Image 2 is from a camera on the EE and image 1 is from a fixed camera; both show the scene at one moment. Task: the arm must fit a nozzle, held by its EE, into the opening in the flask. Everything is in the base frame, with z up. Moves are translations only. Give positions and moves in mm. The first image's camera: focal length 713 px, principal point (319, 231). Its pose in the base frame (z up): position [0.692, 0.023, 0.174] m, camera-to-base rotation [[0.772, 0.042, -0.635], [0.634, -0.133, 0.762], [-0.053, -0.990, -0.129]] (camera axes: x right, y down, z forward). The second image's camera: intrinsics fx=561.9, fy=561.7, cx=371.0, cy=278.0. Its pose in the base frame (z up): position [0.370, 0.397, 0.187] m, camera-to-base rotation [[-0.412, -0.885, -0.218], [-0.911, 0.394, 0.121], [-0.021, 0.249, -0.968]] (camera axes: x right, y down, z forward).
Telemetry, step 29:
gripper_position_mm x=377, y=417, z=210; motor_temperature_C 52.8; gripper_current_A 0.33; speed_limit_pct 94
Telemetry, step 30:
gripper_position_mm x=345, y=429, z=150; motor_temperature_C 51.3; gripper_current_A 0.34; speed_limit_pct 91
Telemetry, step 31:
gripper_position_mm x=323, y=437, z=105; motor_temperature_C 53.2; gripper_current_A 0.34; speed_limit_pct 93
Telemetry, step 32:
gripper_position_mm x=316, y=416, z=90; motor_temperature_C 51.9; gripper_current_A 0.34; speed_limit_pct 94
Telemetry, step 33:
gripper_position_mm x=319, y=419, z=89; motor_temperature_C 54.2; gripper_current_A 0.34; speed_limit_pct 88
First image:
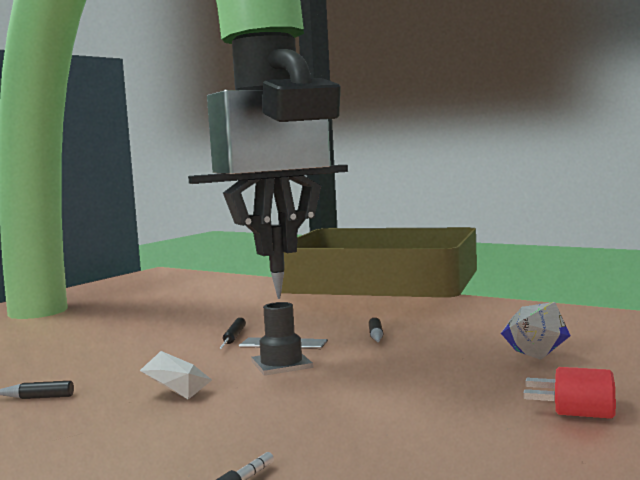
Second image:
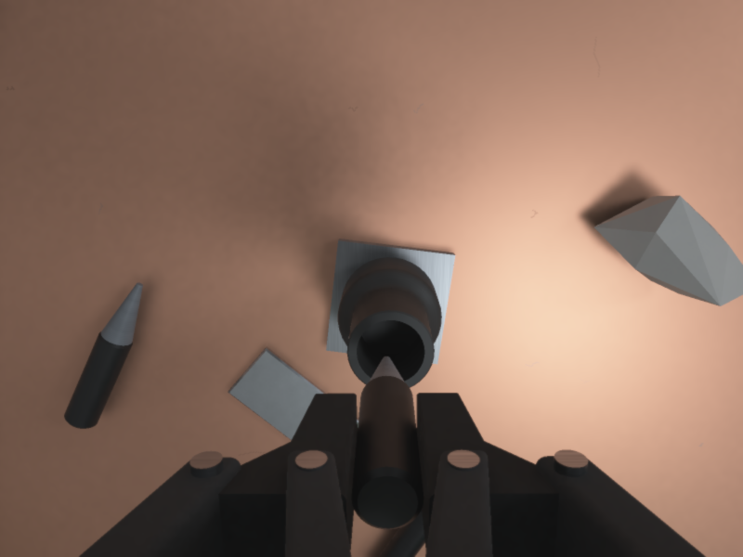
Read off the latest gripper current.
0.34 A

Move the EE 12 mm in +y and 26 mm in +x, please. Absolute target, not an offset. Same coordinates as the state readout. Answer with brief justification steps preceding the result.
Now at x=319, y=419, z=89
Move by x=26, y=12, z=0
x: 319 + 26 = 345
y: 419 + 12 = 431
z: 89 + 0 = 89
=> x=345, y=431, z=89
